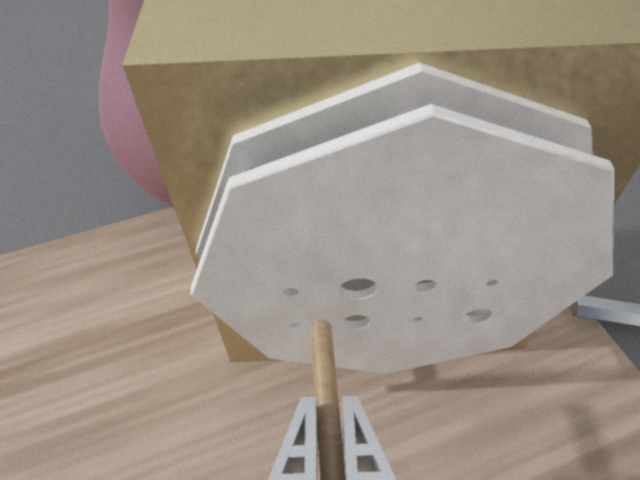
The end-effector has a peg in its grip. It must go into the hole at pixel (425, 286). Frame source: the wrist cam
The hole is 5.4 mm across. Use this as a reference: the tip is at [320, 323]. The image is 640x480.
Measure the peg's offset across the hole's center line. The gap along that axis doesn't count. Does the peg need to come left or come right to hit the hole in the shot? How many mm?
Right, 25 mm
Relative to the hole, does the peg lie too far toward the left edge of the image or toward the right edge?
It lies too far toward the left edge.
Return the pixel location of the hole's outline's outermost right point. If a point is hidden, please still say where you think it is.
[436, 284]
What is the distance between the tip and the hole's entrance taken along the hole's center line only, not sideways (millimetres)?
8
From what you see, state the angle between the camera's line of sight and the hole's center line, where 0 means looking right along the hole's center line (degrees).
58.0
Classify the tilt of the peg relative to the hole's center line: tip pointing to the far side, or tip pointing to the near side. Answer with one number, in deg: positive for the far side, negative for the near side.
-2.8
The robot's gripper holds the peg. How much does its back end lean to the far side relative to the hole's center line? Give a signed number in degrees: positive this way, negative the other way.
+2.8
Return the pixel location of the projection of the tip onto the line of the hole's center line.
[431, 314]
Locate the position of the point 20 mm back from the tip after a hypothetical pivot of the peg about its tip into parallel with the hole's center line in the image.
[324, 408]
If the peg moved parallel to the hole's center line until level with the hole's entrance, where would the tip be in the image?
[319, 294]
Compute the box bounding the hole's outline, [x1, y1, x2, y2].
[413, 279, 436, 292]
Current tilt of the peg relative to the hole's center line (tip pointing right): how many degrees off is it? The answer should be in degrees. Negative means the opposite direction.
-1.5
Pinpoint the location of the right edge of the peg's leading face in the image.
[327, 322]
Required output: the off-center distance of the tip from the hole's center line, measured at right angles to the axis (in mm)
25
